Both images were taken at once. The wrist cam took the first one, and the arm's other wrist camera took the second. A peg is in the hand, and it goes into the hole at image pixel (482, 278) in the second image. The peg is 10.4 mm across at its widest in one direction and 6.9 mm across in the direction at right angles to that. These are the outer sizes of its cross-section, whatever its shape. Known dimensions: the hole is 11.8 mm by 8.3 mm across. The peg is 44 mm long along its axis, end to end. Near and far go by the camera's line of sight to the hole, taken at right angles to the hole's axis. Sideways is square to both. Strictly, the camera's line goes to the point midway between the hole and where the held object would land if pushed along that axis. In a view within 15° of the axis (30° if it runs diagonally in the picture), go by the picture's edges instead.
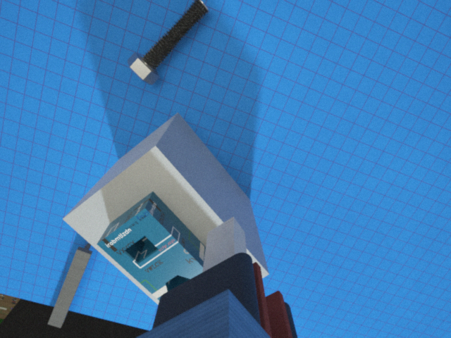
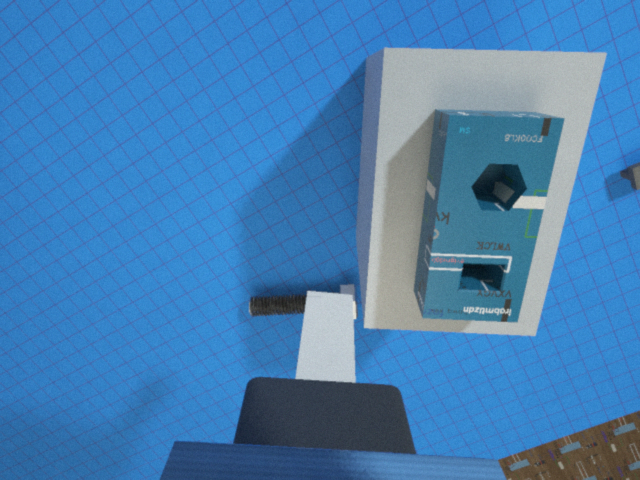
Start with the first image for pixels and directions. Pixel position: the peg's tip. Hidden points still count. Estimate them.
(226, 231)

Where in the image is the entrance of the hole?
(141, 250)

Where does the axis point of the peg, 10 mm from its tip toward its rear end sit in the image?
(226, 247)

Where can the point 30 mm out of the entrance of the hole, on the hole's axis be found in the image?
(121, 302)

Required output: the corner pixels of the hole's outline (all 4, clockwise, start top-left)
(124, 251), (144, 236), (157, 249), (137, 263)

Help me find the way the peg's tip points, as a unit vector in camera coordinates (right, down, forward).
[0.01, -0.28, 0.96]

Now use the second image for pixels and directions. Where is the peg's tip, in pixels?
(328, 303)

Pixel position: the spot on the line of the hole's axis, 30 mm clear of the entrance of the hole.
(524, 340)

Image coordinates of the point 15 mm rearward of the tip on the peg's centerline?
(326, 346)

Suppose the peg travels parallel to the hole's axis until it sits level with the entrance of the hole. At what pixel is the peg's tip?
(331, 261)

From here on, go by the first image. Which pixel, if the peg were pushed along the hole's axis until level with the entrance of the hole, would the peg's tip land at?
(224, 200)

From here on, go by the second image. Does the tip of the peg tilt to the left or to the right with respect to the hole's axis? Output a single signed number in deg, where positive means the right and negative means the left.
+2

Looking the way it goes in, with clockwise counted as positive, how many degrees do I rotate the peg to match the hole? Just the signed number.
-3

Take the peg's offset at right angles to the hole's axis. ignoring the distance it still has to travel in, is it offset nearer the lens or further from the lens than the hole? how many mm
nearer the lens, 19 mm

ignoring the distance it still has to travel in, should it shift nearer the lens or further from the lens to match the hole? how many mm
further from the lens, 19 mm

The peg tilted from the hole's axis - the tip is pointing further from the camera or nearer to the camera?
nearer

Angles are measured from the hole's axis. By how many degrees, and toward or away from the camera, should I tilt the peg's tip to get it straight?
4 degrees, away from the camera.

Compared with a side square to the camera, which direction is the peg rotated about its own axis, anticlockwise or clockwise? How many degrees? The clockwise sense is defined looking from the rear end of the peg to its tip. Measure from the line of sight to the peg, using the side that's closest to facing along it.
2° clockwise

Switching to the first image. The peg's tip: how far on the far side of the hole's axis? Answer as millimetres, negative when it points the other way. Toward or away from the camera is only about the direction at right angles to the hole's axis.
-31

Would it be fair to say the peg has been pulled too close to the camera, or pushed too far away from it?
pulled

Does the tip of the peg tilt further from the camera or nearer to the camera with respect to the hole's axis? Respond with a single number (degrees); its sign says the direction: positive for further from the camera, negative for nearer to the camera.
+3
